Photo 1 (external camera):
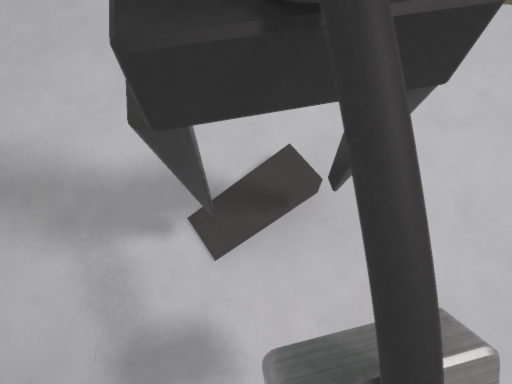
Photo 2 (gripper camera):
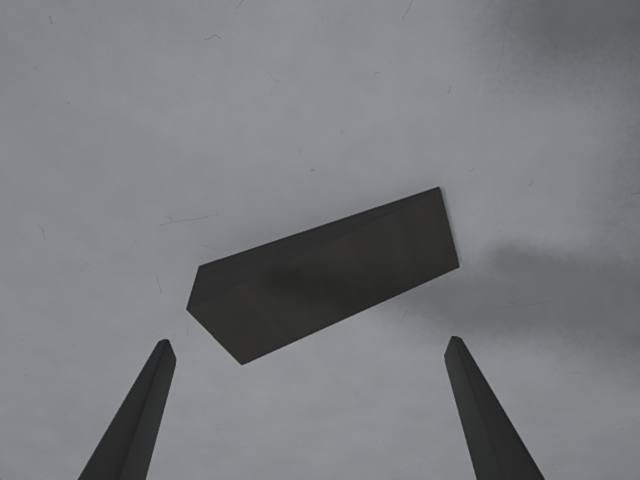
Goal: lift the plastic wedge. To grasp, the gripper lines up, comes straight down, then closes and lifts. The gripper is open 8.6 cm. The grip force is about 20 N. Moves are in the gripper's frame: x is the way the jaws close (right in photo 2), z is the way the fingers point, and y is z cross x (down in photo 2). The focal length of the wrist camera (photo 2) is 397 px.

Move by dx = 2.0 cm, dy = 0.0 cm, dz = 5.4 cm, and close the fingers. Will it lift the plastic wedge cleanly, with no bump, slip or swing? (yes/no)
no
